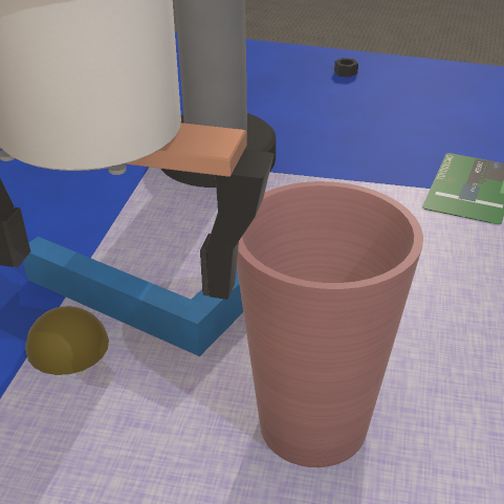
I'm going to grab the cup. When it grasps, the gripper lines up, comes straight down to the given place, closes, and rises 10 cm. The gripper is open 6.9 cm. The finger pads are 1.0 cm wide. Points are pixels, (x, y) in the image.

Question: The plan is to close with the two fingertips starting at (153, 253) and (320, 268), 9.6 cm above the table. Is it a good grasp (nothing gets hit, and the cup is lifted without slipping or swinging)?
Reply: Yes.
